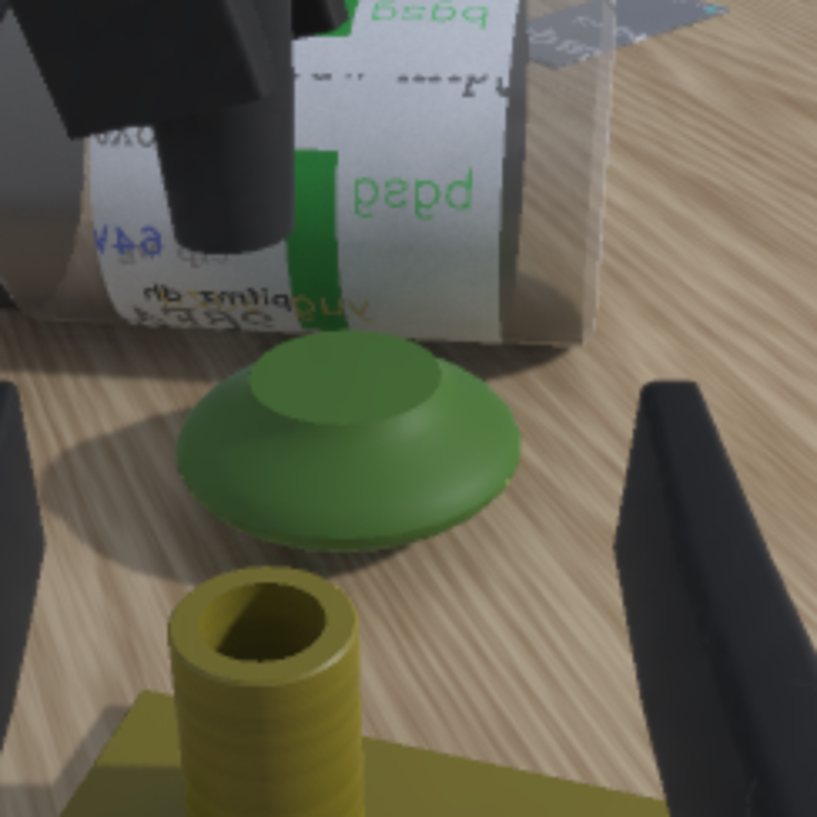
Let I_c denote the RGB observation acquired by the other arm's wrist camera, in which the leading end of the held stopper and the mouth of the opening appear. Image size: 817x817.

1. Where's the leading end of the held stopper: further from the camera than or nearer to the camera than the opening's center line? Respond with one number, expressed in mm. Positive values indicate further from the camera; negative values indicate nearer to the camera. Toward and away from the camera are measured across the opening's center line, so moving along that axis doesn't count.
-1

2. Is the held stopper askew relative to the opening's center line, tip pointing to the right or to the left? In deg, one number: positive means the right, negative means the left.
2

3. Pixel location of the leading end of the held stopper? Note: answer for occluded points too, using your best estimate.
(234, 229)

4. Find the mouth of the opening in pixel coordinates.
(262, 621)

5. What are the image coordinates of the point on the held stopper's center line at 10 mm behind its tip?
(223, 122)

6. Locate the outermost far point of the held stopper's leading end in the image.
(232, 206)

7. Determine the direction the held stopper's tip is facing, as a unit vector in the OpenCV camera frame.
[0.08, 0.84, 0.53]

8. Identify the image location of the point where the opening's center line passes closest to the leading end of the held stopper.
(234, 225)

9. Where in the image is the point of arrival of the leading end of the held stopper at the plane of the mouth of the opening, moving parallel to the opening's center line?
(262, 625)

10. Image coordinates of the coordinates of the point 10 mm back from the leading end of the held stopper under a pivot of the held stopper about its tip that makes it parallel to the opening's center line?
(226, 122)
